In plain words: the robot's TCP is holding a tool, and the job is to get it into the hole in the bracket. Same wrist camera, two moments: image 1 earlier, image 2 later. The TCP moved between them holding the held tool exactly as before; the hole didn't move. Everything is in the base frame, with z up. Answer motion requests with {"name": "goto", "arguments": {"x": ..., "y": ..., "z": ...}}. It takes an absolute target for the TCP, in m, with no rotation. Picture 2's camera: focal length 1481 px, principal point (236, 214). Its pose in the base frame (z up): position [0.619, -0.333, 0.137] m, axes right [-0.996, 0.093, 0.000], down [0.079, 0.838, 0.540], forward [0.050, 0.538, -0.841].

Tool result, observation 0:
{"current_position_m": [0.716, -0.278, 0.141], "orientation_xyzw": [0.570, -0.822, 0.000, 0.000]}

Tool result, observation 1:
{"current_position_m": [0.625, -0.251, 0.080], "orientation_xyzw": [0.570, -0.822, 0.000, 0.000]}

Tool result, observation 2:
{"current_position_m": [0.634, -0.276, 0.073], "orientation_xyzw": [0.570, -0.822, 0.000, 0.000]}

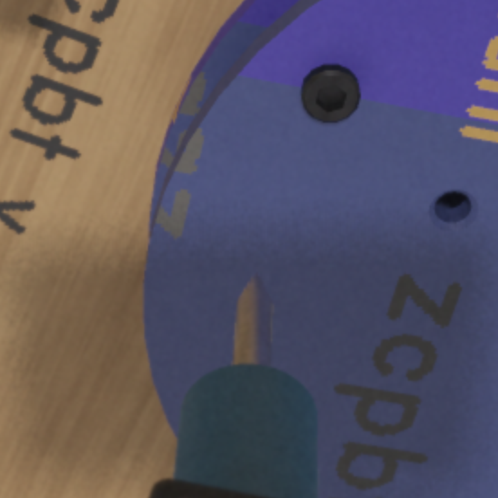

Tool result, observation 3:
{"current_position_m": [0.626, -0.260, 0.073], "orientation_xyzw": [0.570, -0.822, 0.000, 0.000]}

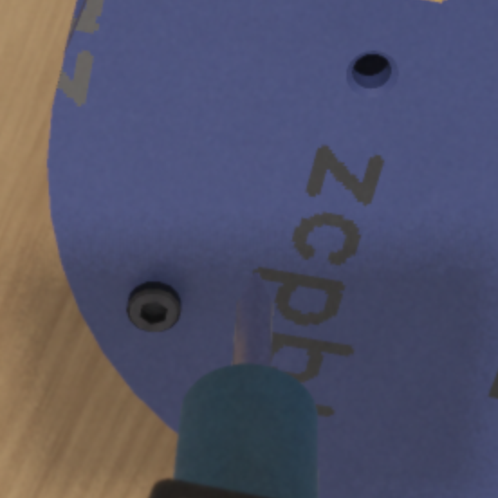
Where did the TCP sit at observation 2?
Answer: [0.634, -0.276, 0.073]
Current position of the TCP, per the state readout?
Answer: [0.626, -0.260, 0.073]
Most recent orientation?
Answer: [0.570, -0.822, 0.000, 0.000]
